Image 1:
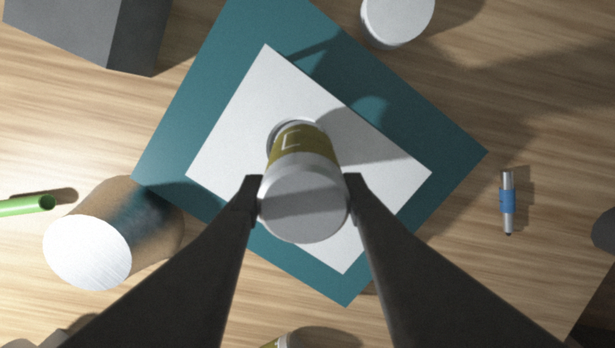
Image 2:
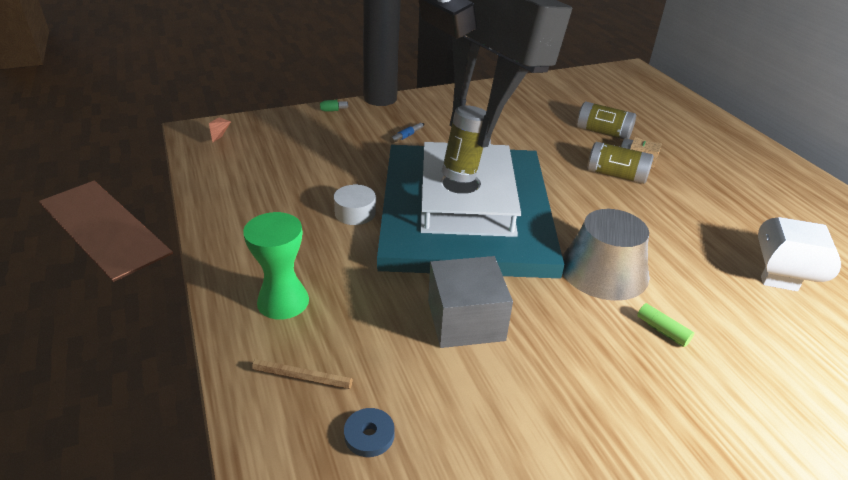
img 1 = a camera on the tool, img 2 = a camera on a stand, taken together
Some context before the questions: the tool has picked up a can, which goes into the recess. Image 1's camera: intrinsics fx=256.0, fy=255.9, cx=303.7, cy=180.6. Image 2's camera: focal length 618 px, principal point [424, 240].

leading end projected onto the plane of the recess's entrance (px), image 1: [302, 146]
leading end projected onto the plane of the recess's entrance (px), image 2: [457, 181]
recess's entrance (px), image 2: [460, 182]
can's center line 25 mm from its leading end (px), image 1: [303, 164]
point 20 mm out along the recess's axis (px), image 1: [297, 154]
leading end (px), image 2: [458, 175]
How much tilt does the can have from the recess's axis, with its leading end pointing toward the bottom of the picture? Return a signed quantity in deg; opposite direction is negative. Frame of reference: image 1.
-10
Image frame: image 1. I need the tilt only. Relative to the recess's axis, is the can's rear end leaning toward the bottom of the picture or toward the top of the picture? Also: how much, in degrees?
10 deg down
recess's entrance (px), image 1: [298, 149]
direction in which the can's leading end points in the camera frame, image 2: [-0.18, 0.83, 0.52]
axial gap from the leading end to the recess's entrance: 7.3 mm
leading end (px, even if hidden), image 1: [302, 148]
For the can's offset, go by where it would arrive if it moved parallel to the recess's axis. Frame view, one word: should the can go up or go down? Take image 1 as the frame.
down
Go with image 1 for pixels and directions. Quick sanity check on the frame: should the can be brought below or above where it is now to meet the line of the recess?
Below
